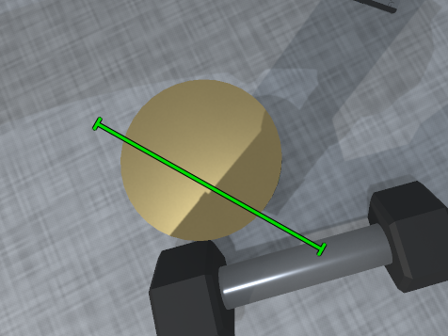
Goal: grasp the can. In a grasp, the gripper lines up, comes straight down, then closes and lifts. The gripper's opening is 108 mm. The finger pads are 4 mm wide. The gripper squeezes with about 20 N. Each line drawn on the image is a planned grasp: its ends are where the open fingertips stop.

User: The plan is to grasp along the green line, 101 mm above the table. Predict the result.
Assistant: It's held firmly, and lifts cleanly.
